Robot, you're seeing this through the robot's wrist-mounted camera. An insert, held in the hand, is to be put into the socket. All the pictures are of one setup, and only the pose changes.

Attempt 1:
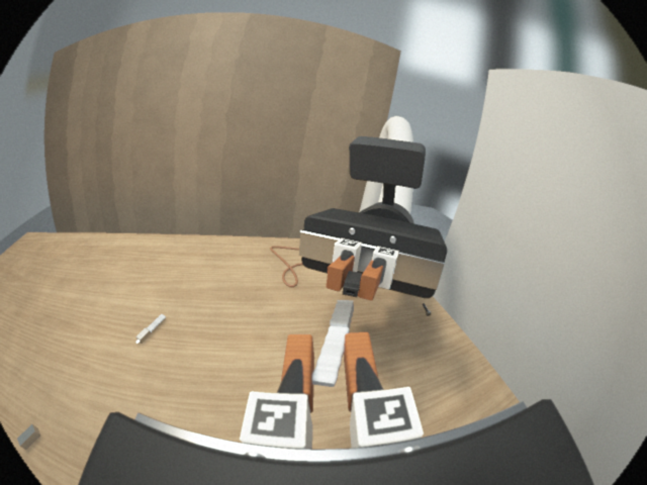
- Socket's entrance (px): (350, 292)
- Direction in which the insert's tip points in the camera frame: [0.22, -0.36, 0.91]

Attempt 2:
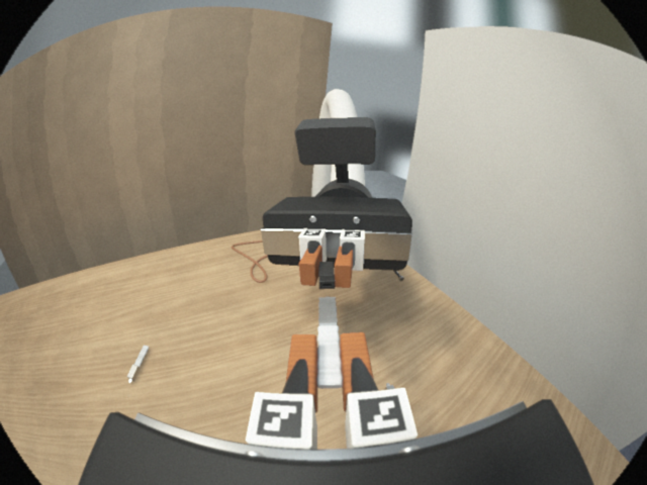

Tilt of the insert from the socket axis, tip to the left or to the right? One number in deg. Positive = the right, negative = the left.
0
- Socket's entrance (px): (326, 285)
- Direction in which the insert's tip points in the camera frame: [-0.02, -0.42, 0.91]

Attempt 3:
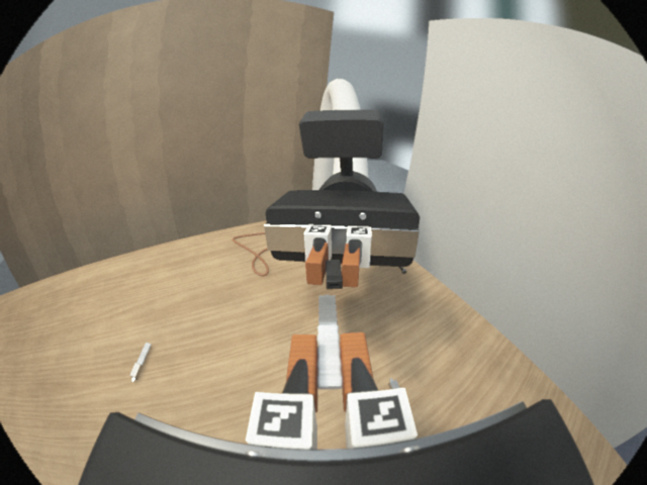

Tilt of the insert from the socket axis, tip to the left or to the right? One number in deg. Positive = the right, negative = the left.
0
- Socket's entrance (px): (334, 285)
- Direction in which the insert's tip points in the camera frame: [-0.02, -0.46, 0.89]

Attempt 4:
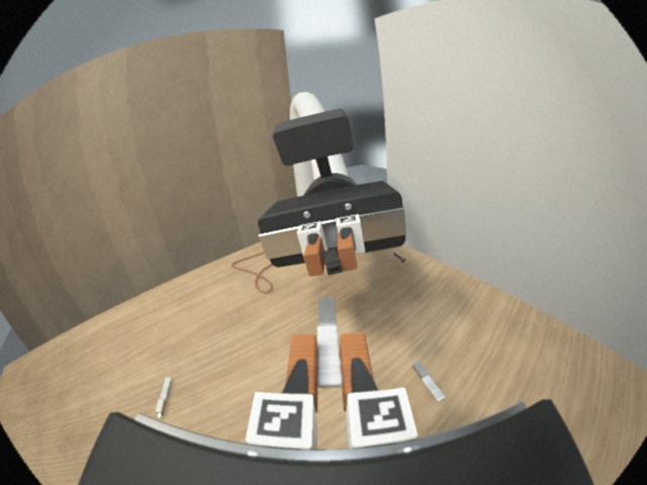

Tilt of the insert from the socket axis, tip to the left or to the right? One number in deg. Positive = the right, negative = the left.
+5
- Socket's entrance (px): (334, 269)
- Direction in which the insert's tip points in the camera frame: [-0.03, -0.41, 0.91]

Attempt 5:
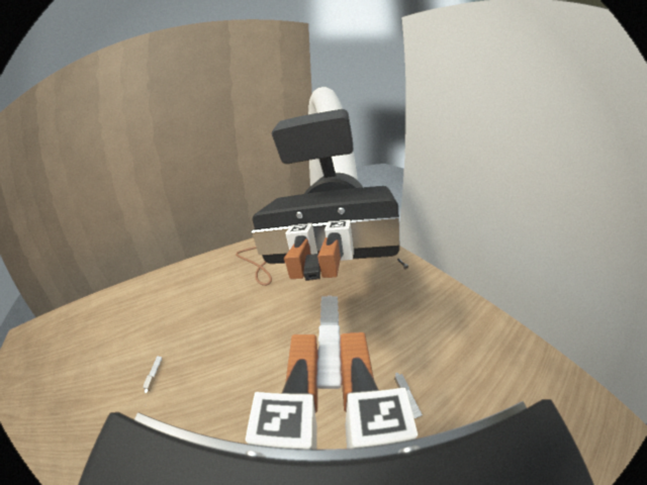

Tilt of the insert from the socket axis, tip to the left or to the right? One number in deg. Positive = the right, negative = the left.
+2
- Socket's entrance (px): (312, 276)
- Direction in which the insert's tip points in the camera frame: [0.01, -0.44, 0.90]

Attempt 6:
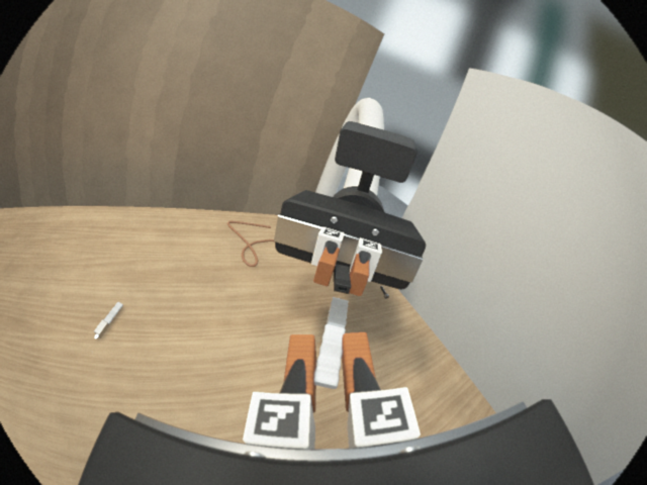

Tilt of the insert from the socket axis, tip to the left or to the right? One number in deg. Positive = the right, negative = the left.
+7
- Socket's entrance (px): (342, 289)
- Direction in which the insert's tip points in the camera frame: [0.14, -0.39, 0.91]
